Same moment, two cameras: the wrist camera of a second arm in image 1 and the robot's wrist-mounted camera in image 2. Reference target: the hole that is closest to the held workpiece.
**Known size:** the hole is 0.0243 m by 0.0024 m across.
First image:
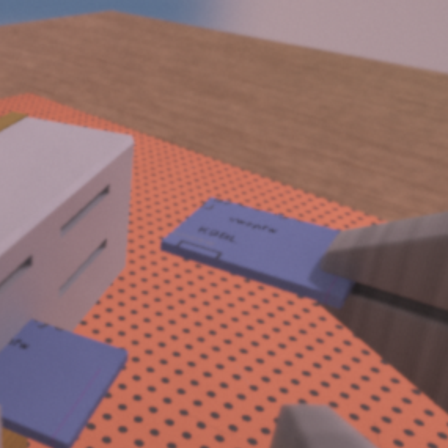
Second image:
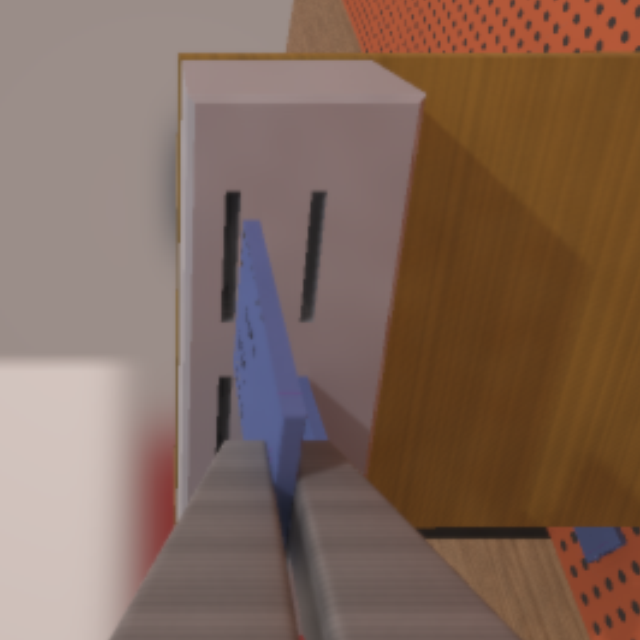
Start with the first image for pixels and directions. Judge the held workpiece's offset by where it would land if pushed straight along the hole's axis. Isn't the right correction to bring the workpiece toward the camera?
Yes
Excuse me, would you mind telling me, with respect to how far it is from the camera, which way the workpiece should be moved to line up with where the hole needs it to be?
Nearer the camera
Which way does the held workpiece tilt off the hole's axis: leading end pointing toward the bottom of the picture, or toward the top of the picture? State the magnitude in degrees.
3° up
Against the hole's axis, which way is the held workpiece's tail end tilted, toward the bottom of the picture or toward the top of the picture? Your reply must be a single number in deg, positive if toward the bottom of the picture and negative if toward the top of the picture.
3
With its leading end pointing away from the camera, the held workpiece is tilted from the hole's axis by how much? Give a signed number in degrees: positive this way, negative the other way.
7
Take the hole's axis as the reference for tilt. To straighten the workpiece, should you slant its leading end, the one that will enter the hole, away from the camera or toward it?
toward
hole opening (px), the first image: (86, 209)
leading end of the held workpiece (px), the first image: (186, 221)
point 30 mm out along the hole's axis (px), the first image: (233, 244)
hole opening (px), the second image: (230, 259)
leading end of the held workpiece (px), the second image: (245, 295)
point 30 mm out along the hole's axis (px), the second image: (253, 371)
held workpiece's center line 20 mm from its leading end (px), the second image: (265, 409)
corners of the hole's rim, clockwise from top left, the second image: (225, 191), (240, 191), (234, 322), (220, 322)
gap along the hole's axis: 20 mm
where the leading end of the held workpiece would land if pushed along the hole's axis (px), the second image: (231, 234)
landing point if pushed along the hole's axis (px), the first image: (95, 200)
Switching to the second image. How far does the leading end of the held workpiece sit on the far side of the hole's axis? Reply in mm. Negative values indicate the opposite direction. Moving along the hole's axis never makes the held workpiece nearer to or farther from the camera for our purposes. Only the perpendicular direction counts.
-5
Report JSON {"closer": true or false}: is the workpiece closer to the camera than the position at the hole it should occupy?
{"closer": true}
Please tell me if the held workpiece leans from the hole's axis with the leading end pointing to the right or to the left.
right
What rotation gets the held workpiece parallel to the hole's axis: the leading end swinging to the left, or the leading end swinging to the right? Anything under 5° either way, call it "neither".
neither
